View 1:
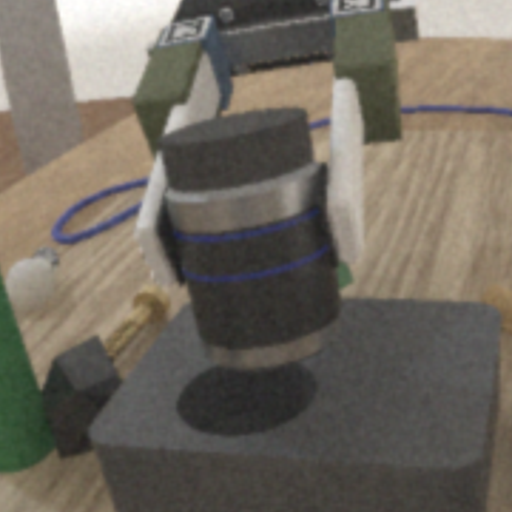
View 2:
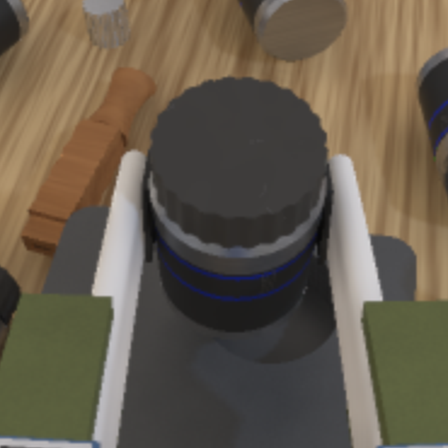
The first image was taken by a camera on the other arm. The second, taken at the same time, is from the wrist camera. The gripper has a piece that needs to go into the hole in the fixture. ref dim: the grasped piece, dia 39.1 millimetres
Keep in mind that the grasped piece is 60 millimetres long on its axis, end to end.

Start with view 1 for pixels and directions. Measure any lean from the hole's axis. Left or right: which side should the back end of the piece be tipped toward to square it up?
Right
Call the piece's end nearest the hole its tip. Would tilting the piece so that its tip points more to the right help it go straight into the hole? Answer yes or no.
no
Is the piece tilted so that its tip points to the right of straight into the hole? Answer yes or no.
yes
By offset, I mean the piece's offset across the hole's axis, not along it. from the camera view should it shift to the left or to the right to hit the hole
to the left
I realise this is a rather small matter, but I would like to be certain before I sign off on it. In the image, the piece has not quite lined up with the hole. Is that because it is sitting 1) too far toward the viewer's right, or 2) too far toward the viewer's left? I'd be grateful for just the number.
1
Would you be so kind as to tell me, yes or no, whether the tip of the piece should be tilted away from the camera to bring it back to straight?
Yes
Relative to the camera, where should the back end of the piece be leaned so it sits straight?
Toward the camera
